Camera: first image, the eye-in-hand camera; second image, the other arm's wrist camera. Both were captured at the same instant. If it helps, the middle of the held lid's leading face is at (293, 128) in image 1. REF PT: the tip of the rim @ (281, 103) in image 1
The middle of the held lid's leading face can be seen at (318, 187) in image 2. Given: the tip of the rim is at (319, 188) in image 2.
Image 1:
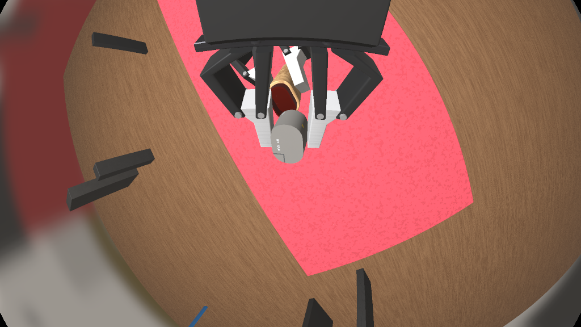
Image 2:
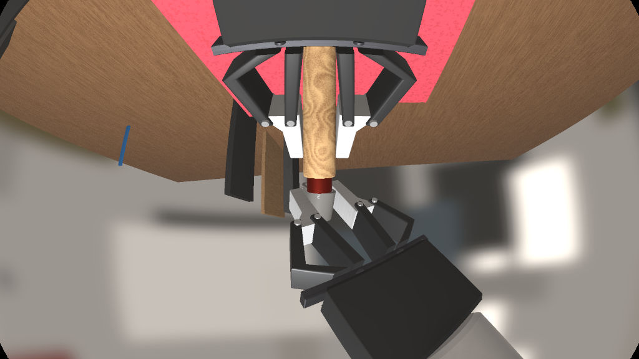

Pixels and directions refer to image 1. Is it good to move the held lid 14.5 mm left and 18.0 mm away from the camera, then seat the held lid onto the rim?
Not yet. That move goes the wrong way. Swing the held lid's tail end 6.5 degrees right and 5.2 degrees toward the camera, pivoting on its leading end. Twist it 24.3 degrees counterclockwise, as seen from its tail end. Move the held lid 14.5 mm left and 18.0 mm toward the camera. Then slide it straight on.

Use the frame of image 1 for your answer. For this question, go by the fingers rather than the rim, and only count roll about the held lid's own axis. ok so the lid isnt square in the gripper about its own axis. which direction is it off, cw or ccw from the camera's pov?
ccw

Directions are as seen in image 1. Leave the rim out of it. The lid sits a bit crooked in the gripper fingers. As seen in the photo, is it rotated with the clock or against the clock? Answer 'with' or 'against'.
against
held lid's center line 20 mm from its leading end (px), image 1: (288, 141)
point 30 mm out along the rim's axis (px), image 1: (276, 118)
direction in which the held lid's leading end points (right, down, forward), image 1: [0.22, -0.64, 0.74]
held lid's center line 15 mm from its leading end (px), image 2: (316, 203)
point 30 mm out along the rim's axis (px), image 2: (319, 225)
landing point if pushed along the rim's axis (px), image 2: (318, 181)
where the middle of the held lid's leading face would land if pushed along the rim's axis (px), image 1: (294, 126)

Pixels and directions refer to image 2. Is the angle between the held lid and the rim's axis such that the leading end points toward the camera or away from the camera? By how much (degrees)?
away, 0.3 degrees
